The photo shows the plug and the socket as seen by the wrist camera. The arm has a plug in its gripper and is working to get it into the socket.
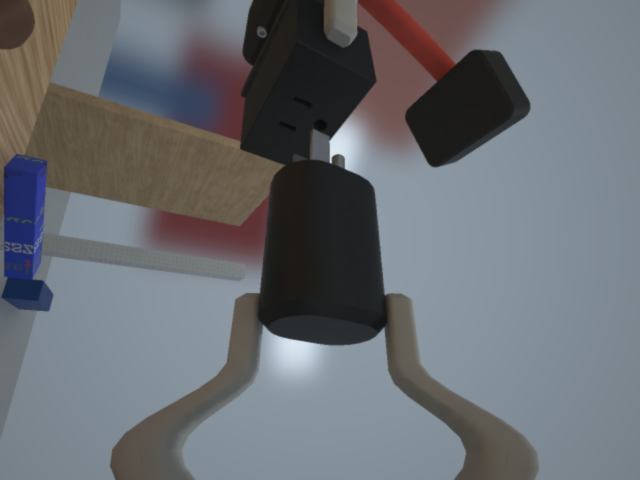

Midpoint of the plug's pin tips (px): [323, 151]
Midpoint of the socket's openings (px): [306, 120]
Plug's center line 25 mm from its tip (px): [323, 210]
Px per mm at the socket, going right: 2.6
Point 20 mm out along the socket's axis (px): [307, 159]
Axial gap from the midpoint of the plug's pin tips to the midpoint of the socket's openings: 20.5 mm
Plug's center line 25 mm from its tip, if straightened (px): [327, 211]
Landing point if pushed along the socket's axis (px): [321, 111]
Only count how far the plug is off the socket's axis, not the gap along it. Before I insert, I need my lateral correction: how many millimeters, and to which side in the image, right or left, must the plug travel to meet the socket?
5.6 mm, left
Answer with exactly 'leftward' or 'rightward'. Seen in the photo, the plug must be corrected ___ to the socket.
leftward
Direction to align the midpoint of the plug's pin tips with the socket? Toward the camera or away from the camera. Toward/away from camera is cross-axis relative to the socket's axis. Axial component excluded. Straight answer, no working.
Away
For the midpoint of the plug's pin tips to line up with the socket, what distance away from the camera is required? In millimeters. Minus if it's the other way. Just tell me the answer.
3.7
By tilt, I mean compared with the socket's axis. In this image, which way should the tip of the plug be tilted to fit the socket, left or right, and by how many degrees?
Left, 3 degrees
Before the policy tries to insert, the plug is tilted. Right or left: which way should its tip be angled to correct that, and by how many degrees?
Left, 3 degrees
